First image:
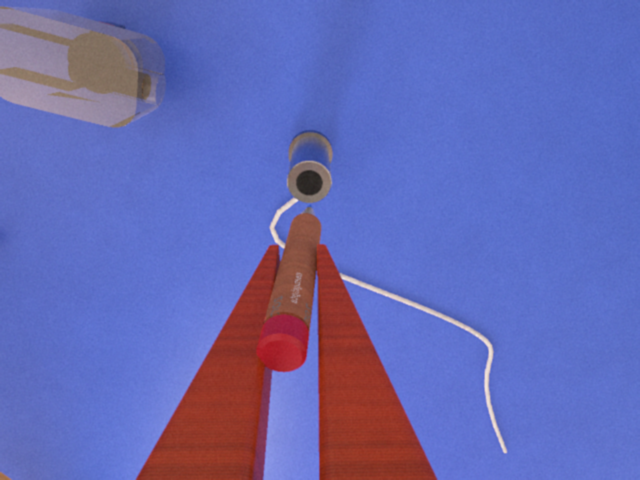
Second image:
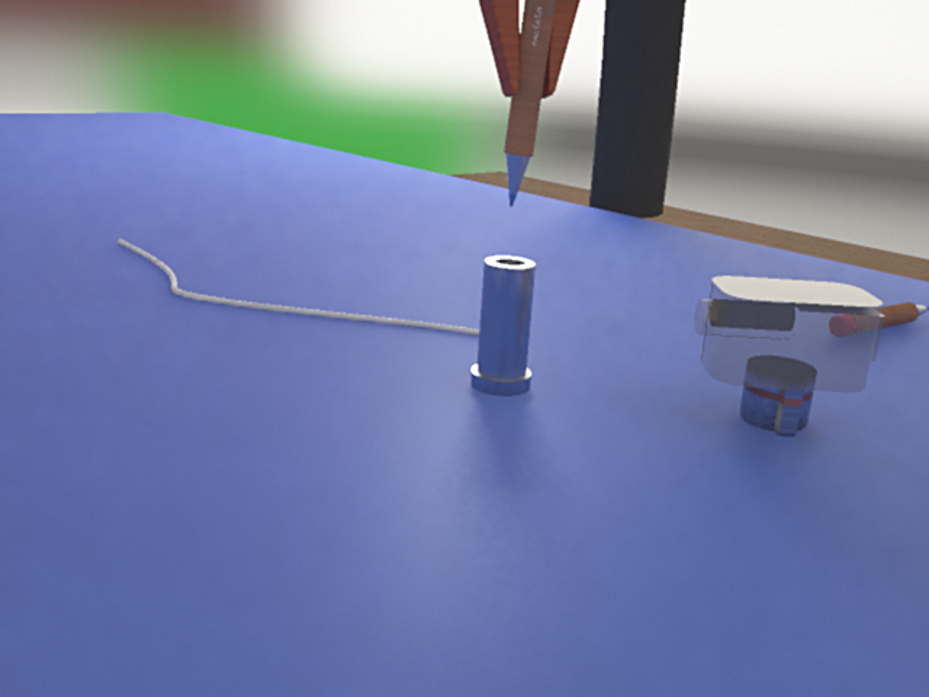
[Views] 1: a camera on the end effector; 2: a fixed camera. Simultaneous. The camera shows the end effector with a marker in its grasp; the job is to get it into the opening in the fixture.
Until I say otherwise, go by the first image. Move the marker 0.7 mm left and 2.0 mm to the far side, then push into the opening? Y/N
No. That move goes the wrong way. Tilt the marker's tail end 4° right, pivoting on its leading end. Move the marker 0.7 mm left and 2.0 mm to the near side. Then slide it straight in.
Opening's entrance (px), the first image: (309, 183)
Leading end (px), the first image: (310, 205)
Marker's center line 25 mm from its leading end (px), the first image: (304, 233)
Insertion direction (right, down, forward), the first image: [-0.01, -0.47, 0.89]
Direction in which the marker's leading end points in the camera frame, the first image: [0.05, -0.46, 0.89]
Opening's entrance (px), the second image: (510, 262)
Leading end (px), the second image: (511, 206)
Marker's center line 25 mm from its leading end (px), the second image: (520, 140)
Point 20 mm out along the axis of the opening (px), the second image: (514, 210)
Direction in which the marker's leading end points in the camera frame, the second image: [-0.13, 0.95, 0.29]
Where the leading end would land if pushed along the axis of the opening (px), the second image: (506, 260)
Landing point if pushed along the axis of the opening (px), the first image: (310, 187)

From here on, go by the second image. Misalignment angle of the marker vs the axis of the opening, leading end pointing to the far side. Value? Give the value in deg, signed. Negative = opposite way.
-1
